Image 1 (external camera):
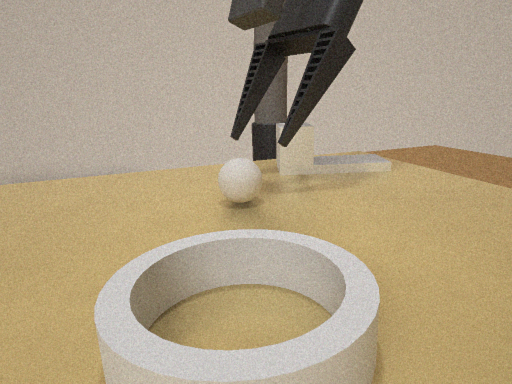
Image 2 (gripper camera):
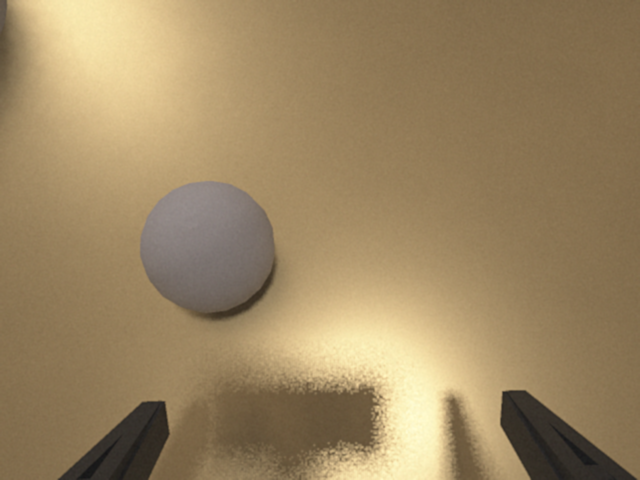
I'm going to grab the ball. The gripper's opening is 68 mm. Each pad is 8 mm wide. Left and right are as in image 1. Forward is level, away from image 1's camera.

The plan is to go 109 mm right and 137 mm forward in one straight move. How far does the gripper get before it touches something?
About 58 mm
